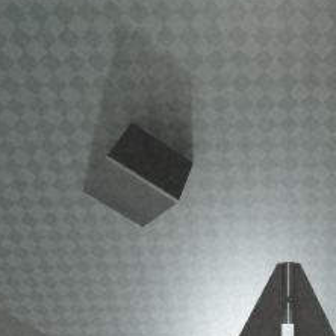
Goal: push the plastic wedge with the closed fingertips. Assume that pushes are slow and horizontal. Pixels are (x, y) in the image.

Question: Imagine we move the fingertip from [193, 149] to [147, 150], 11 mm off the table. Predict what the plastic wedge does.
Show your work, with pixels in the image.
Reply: In the image, it goes mostly left.
The center of mass is at [138, 178].
The push's line passes above the center of mass.
Pushing left, above the center of mass, turns it counterclockwise.
Answer: It slides, and turns counterclockwise by about 20° (seen from above).
